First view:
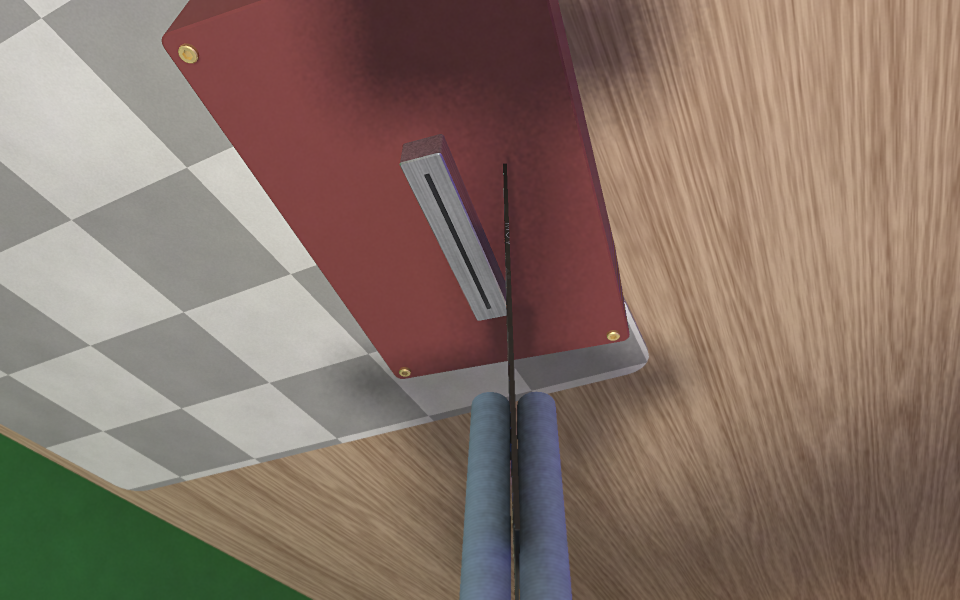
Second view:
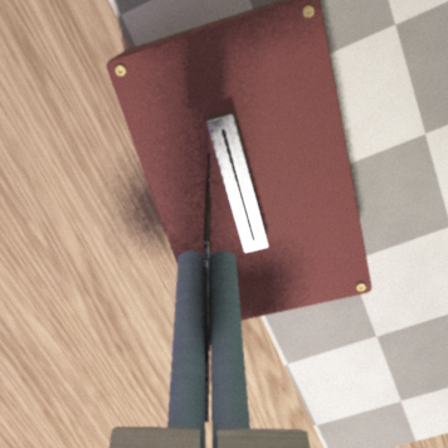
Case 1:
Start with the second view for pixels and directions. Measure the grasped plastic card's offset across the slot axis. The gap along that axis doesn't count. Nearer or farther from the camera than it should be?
farther

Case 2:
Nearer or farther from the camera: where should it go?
nearer

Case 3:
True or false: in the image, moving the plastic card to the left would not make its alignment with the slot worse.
False

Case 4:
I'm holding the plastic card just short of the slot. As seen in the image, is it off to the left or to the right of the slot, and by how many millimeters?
To the left, 14 mm

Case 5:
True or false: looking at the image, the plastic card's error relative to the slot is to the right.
False

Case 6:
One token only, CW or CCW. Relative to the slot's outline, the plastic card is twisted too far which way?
CW

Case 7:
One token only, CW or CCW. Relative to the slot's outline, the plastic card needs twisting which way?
CCW

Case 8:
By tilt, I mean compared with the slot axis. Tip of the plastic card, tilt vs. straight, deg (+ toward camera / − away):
-5°

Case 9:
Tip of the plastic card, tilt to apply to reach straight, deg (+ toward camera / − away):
5°

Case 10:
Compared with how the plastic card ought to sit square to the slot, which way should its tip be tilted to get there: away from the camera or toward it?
Toward it
